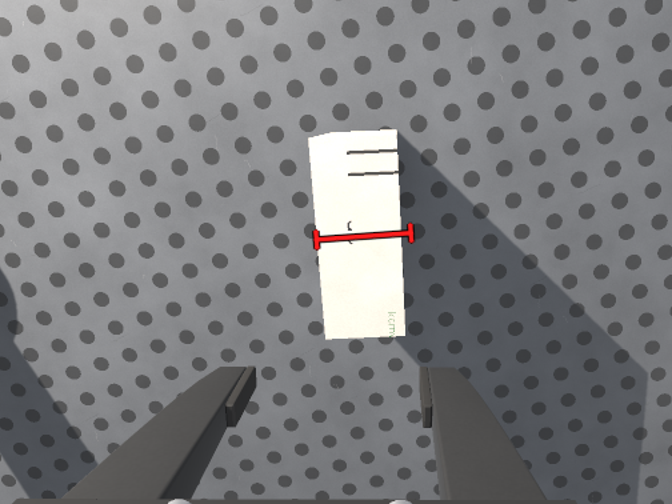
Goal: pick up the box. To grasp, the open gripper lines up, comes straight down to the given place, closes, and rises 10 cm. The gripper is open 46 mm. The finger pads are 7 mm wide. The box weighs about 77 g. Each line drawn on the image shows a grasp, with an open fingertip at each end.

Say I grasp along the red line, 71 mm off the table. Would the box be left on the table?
No
